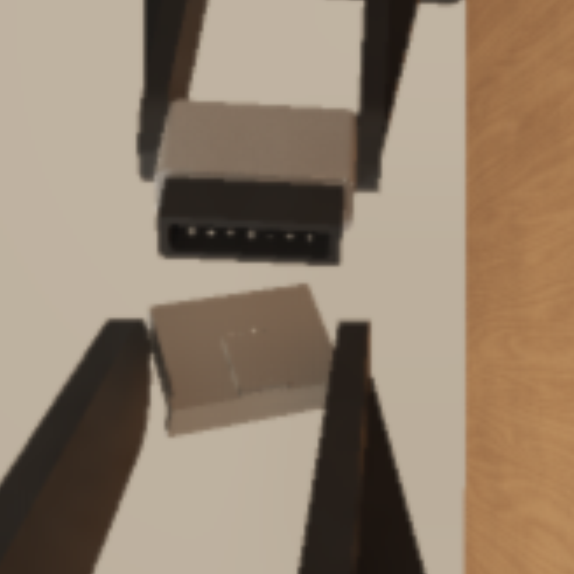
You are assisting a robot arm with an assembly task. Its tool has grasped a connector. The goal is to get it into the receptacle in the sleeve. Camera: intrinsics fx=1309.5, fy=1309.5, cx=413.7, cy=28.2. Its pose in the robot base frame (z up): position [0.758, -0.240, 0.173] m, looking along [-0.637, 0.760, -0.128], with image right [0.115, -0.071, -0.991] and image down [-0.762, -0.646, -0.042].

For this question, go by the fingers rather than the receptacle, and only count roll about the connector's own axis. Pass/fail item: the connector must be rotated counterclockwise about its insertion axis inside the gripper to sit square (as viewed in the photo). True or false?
True
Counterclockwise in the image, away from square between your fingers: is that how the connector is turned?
No
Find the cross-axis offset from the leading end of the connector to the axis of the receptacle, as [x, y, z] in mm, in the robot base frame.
[0.2, -0.1, -2.0]
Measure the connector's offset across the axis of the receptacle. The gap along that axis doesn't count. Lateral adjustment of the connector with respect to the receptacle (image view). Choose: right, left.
Right
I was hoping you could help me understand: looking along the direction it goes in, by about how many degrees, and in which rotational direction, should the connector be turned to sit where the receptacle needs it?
9° counterclockwise
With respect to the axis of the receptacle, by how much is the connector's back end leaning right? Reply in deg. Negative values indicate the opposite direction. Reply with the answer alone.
21
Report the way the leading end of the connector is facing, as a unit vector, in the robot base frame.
[0.00, 0.96, 0.29]
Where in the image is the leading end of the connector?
[227, 305]
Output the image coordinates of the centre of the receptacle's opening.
[249, 241]
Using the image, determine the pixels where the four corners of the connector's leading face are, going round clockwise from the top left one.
[148, 304], [308, 281], [302, 305], [144, 329]
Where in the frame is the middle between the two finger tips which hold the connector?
[246, 360]
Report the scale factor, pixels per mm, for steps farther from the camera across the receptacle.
4.3
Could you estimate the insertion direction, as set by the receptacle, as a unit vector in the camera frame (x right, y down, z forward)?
[0.00, -0.64, 0.77]
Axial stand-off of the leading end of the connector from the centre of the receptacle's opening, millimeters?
12.0 mm
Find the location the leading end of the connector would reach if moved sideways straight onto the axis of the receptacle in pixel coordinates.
[241, 305]
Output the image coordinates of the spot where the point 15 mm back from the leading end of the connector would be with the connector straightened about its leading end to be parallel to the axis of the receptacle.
[215, 393]
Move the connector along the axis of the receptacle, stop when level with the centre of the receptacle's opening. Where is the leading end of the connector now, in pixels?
[236, 241]
